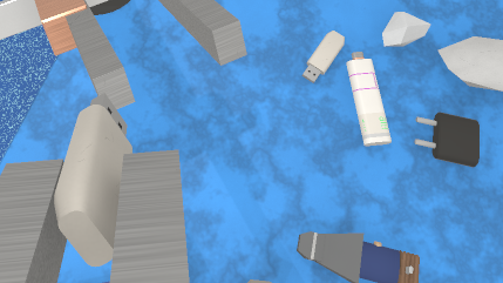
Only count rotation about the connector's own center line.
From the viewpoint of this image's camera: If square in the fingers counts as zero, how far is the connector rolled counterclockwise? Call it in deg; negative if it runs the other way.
27

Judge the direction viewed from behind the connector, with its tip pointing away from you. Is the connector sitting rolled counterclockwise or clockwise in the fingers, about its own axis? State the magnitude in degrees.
counterclockwise, 27 deg
